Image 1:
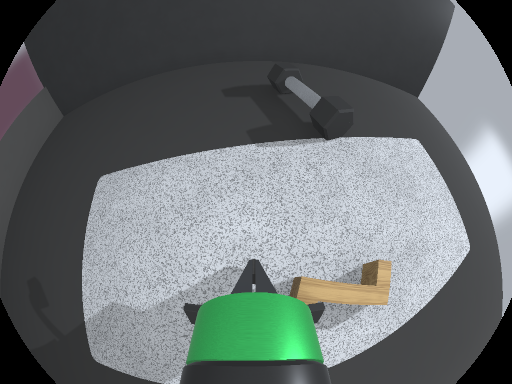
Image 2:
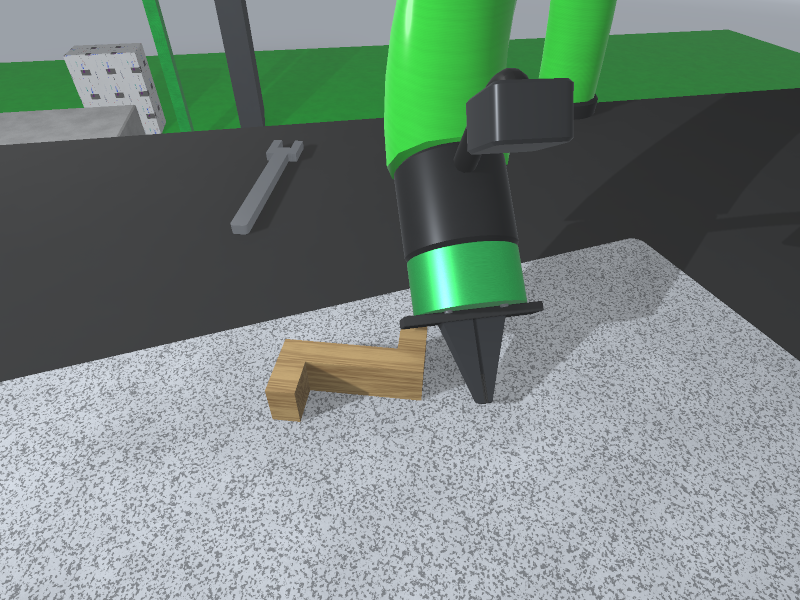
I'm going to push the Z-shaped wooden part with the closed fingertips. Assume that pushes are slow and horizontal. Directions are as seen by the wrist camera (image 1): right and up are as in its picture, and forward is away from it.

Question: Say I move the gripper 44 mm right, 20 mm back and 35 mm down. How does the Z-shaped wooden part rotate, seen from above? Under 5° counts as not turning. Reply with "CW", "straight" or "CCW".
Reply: CCW
